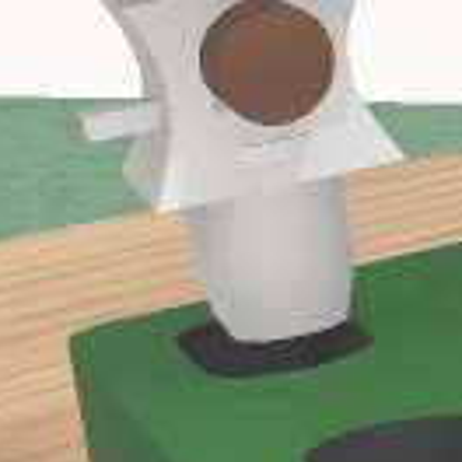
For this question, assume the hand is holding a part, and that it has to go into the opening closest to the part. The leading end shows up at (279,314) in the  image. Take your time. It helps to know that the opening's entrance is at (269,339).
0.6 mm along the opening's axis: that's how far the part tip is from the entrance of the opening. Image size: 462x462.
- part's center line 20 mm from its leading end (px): (236,46)
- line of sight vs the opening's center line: 78°
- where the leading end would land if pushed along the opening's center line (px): (280,321)

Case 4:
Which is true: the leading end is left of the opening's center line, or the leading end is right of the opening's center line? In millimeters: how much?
right, 1.0 mm

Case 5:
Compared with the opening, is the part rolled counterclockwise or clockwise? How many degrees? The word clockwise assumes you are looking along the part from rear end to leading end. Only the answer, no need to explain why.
clockwise, 3°

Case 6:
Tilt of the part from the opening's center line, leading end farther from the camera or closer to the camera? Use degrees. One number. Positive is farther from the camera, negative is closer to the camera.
0

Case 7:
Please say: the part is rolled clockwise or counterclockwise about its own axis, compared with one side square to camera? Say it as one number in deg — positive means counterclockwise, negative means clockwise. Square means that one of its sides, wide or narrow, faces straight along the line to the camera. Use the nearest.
7

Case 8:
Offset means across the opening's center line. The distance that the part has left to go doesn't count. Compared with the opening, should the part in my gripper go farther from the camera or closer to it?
It should go closer to the camera.
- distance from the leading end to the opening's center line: 6.0 mm
